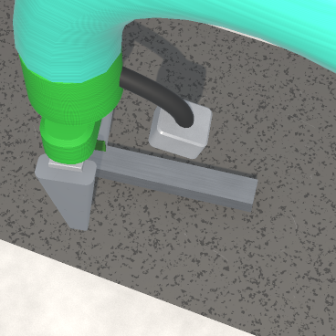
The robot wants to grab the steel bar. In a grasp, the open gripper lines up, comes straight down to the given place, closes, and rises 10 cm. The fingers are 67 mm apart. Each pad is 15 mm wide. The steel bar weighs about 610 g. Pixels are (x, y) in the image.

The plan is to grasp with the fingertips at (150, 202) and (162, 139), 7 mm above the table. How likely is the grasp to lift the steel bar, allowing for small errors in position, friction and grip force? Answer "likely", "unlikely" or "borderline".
likely
